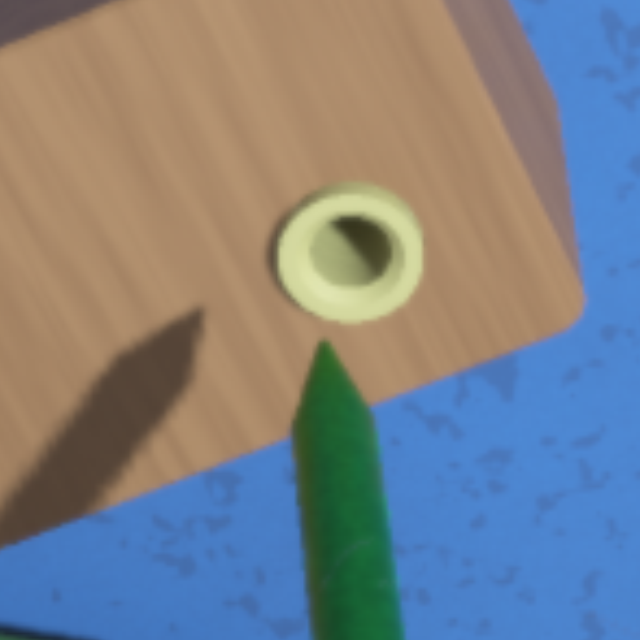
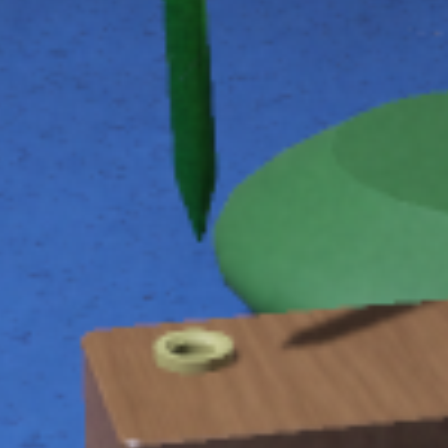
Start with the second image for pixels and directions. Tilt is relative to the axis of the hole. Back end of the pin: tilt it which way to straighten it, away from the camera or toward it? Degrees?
Toward the camera, 10.2°
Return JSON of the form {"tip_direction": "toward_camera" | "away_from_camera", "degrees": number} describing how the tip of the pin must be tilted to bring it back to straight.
{"tip_direction": "away_from_camera", "degrees": 10.2}
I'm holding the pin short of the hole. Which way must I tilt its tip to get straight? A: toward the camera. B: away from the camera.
B
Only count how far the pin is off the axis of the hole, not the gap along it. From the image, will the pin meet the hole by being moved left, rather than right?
Yes
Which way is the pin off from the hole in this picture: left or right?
right
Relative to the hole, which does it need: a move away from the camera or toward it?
away
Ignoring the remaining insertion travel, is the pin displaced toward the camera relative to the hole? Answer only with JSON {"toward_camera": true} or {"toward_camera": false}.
{"toward_camera": true}
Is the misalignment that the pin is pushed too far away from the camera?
No
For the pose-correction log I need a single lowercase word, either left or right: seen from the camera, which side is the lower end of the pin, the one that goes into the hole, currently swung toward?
right
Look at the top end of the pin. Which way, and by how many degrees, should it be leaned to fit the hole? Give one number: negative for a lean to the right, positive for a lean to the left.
-2.5°
